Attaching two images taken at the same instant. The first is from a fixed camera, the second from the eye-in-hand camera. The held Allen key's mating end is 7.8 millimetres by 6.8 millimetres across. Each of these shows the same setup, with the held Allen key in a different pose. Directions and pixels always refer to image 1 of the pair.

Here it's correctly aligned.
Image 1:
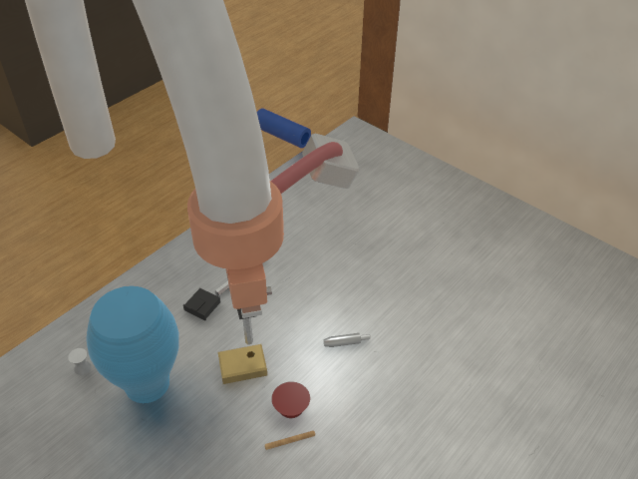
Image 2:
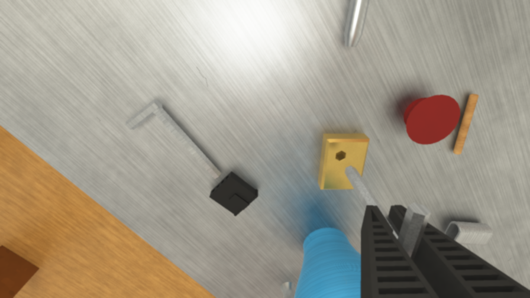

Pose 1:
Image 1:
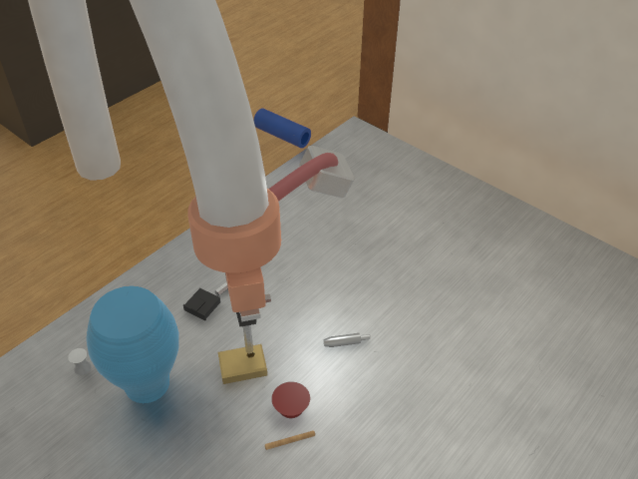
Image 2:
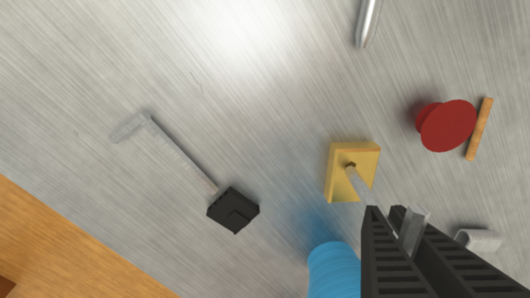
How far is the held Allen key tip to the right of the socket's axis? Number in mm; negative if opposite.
-1
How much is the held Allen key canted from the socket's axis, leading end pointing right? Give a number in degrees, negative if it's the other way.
0
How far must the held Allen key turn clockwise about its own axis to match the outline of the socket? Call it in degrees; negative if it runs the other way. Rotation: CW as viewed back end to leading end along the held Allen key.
0
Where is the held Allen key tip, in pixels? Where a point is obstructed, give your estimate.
(249, 351)
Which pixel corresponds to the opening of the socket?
(250, 354)
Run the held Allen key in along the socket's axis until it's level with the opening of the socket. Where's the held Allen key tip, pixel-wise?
(249, 353)
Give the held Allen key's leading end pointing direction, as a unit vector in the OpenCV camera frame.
[0.01, 0.74, 0.67]
